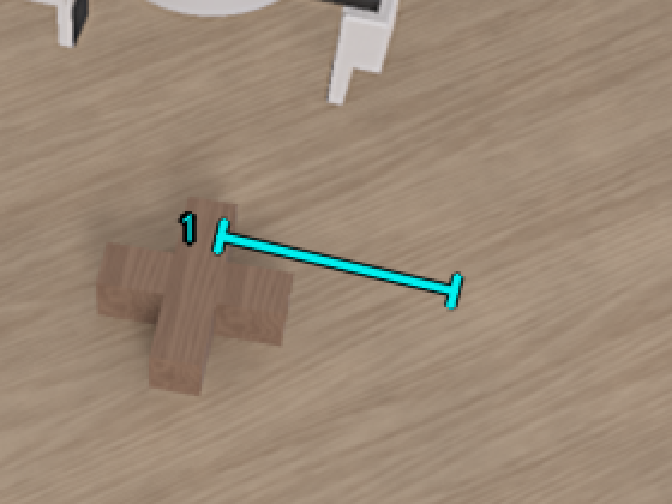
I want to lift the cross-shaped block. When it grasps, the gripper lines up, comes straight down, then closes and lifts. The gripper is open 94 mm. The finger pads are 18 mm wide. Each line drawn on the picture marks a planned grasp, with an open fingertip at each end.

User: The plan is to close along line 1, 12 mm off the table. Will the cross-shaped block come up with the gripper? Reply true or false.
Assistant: false
